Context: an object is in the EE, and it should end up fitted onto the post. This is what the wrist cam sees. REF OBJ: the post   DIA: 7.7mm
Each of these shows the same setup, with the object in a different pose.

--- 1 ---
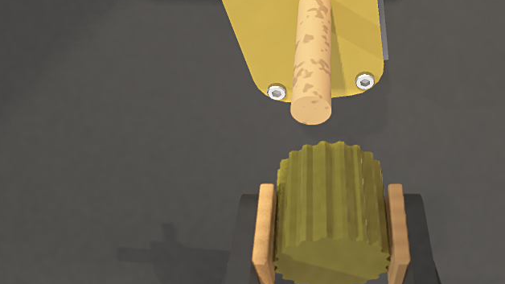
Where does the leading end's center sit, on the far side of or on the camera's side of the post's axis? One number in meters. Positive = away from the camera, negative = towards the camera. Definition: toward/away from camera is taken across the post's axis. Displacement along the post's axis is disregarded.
0.0053

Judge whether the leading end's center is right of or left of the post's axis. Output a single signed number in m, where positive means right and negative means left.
0.0037
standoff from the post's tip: 0.0108 m

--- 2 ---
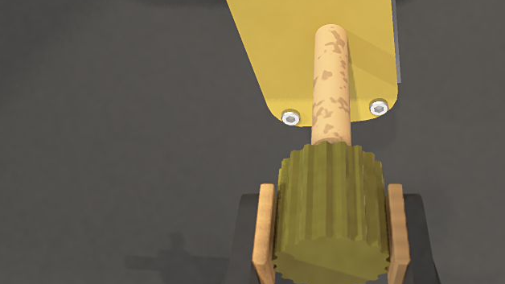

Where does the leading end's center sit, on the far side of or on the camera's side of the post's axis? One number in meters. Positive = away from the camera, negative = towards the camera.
0.0000

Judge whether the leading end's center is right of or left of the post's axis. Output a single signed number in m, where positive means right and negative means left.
0.0000
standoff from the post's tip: 0.0055 m
